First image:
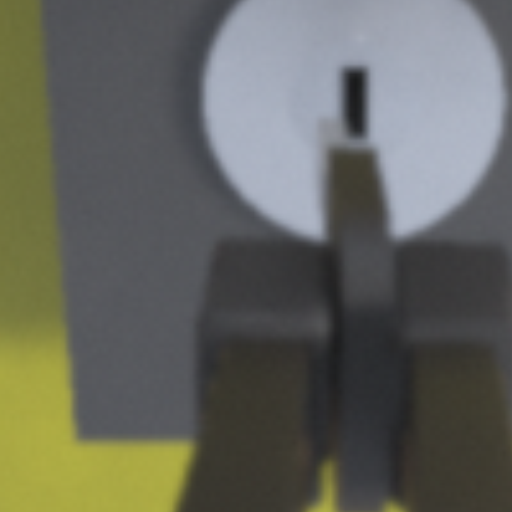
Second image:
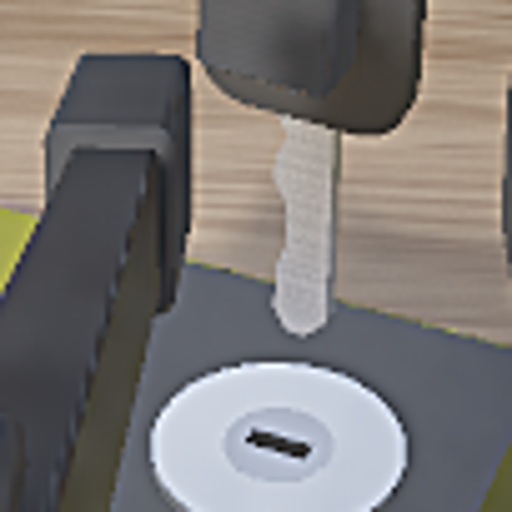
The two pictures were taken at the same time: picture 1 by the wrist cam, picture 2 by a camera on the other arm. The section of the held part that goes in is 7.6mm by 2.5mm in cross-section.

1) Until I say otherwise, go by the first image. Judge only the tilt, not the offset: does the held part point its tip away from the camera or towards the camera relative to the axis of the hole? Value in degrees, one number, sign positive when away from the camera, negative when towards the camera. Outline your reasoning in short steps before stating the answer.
If it were straight, the held part would be seen about 19° from end-on
It's seen about 18° from end-on
Its back end leans 19 - 18 = 1° towards the camera, so its tip points away from the camera
=> +1
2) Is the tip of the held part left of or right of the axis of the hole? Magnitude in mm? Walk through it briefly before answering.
Tip at (327, 148), hole at (354, 103)
Gap along the axis ≈ 17.3 mm
Pushed straight in, it lands at (331, 94)
Its miss has a component of 23.2 px left
Scale that way ≈ 9.67 px/mm
Offset = 23.2 / 9.67 = 2.4 mm
=> 2.4 mm left
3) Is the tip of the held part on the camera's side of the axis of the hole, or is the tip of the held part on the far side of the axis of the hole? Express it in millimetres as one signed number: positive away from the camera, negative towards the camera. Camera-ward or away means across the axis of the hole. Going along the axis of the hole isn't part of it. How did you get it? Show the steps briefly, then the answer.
The first image: tip at (327, 148), hole at (354, 103)
The second image: tip at (299, 326), hole at (278, 444)
Let g be the gap along the axis, d the offset away from the first image's camera, and s the offset to the right in the first image
s ≈ -2.4 mm
In the first image it looks 4.3 mm out along the axis: 0.3 g + 0.95 d + 0.02 s = 4.3
In the second image it looks 14.0 mm out along the axis: 0.74 g + 0.27 d - 0.62 s = 14.0
Solving: g = 17.2 mm, d = -0.9 mm
=> -0.9
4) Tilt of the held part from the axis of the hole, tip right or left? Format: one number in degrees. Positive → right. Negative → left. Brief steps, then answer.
Tip at (327, 148)
50 mm back along its center line: (360, 362)
If it were straight, that would be at (312, 369)
The difference has a component of 48.2 px right
At about 13.87 px/mm, that's 48.2 / 13.87 = 3.5 mm
Its back end leans asin(3.5 / 50) = 4° that way, so its tip points left
=> -4
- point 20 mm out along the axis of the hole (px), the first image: (352, 166)
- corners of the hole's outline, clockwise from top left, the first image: (339, 65), (367, 65), (368, 140), (340, 140)
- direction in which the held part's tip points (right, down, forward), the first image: [-0.08, -0.41, 0.91]
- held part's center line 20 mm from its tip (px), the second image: (303, 196)
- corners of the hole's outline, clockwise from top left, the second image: (253, 428), (313, 445), (304, 460), (244, 442)
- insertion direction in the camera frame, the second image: [-0.07, 0.82, 0.56]
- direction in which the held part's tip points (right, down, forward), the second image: [-0.05, 0.78, 0.62]
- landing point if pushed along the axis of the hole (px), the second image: (293, 434)
